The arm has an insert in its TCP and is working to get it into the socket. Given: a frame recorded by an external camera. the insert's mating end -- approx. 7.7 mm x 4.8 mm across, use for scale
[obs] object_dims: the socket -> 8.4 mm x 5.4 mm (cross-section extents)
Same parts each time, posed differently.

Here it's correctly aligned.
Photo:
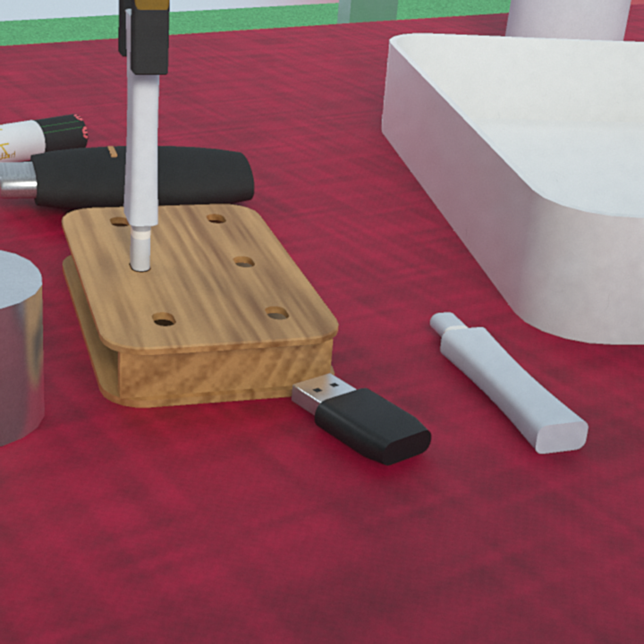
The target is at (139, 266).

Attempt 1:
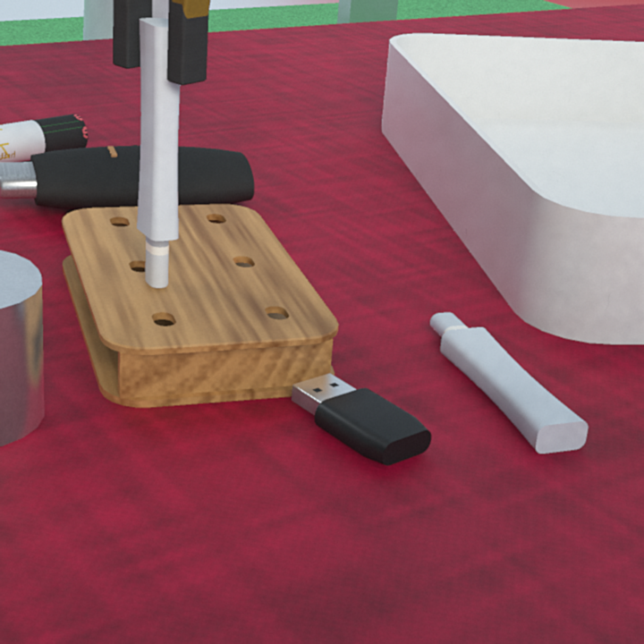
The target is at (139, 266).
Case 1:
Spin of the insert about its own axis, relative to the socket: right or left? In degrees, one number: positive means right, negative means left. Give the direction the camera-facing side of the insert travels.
+11
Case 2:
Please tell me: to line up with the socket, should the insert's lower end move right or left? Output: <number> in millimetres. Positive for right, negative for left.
-4
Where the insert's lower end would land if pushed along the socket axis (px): (156, 284)

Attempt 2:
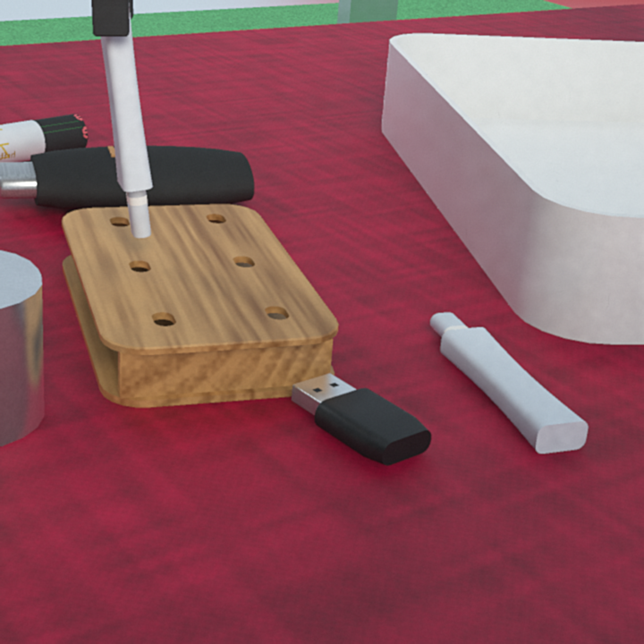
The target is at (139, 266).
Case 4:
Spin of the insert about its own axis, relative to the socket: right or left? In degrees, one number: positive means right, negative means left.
+1
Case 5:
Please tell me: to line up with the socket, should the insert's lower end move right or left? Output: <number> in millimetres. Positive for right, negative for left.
0
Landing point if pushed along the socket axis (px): (140, 266)

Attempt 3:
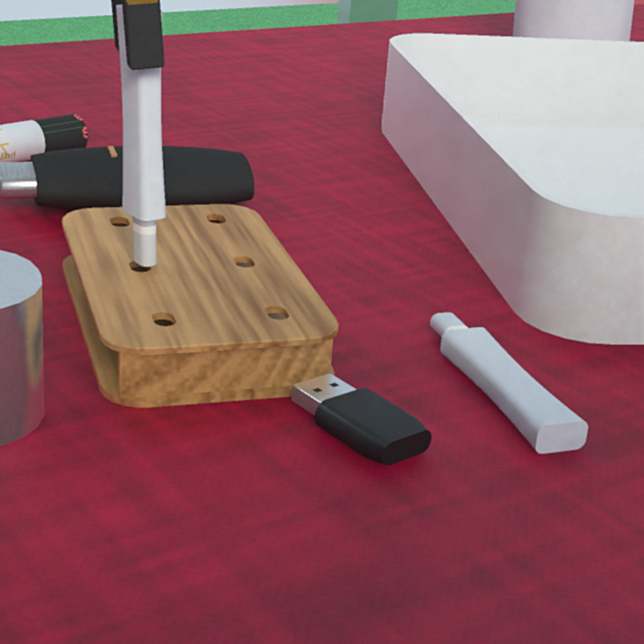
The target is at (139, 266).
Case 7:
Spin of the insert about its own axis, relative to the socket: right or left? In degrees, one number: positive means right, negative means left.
+18
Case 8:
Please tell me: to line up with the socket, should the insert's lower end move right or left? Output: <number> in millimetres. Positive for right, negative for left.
-1
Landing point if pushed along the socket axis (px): (145, 266)

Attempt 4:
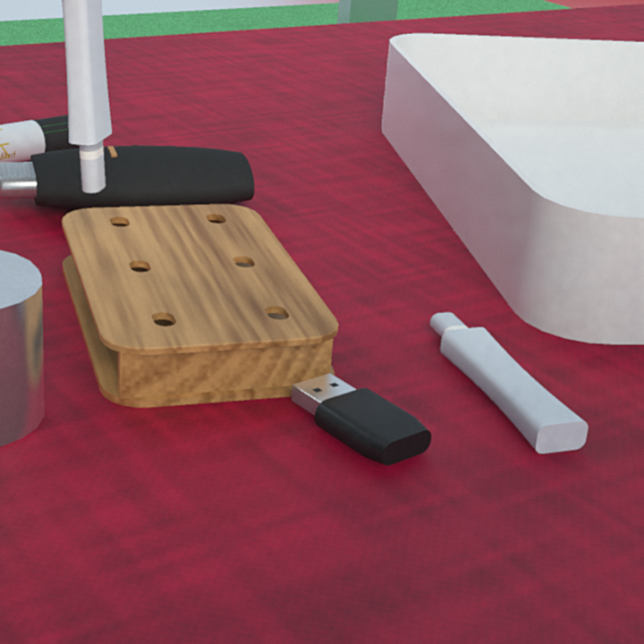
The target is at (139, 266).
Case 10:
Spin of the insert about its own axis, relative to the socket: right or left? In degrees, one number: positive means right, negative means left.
-32
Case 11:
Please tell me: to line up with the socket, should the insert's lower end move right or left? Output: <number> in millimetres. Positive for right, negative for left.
+12
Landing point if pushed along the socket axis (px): (93, 263)

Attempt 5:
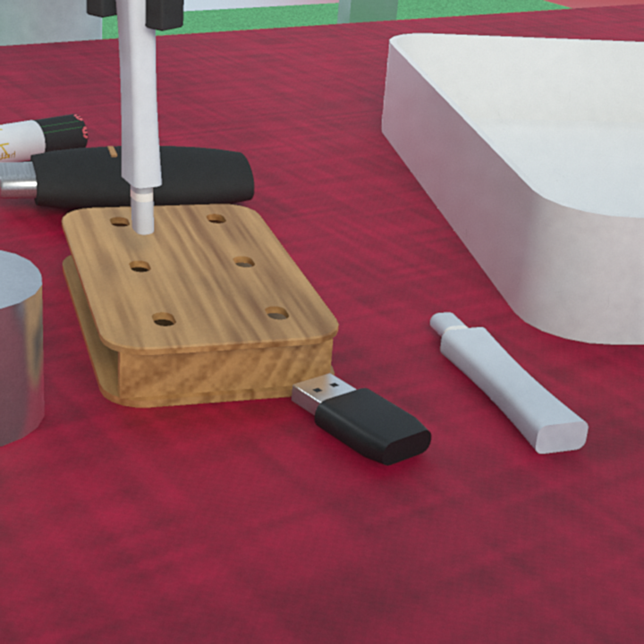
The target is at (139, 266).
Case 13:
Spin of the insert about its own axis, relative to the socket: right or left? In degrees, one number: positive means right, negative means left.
+10
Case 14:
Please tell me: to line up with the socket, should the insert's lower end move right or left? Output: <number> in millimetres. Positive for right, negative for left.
-1
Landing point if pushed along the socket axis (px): (142, 268)

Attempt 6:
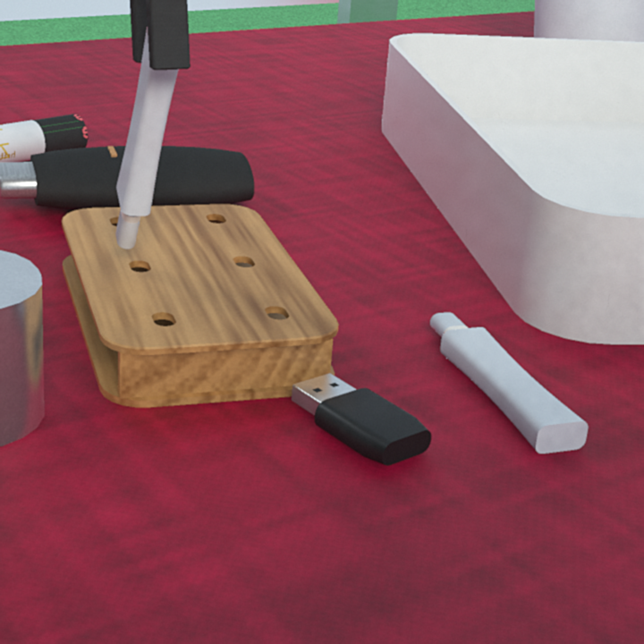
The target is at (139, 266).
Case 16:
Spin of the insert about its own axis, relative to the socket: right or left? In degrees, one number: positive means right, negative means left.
0
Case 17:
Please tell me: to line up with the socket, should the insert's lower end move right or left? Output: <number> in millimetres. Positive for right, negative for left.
+4
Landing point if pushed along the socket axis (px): (124, 266)

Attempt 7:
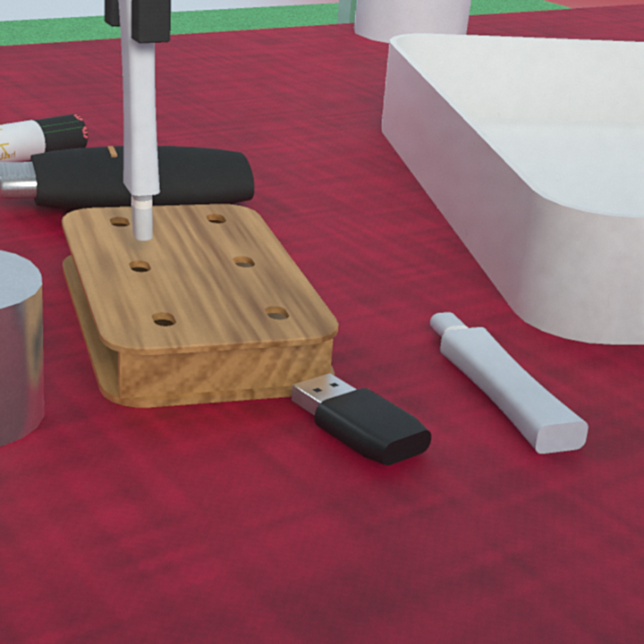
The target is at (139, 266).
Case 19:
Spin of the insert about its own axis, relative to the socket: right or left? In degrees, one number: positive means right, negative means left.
+3
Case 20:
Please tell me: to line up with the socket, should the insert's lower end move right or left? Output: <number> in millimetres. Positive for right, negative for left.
-1
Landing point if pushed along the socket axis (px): (142, 260)
